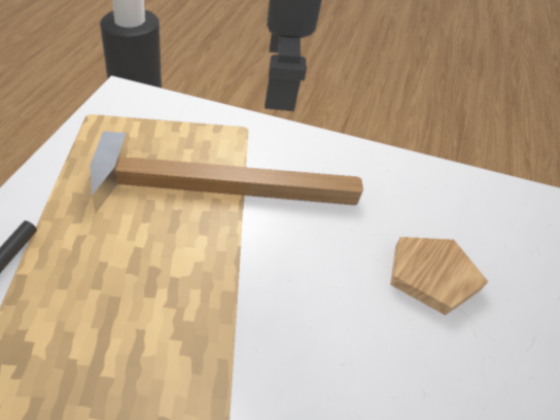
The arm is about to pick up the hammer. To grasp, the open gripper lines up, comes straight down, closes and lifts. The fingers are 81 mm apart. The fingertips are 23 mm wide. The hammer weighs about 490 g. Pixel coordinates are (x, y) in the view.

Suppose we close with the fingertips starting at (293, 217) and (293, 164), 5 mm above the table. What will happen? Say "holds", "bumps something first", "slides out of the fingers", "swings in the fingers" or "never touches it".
swings in the fingers
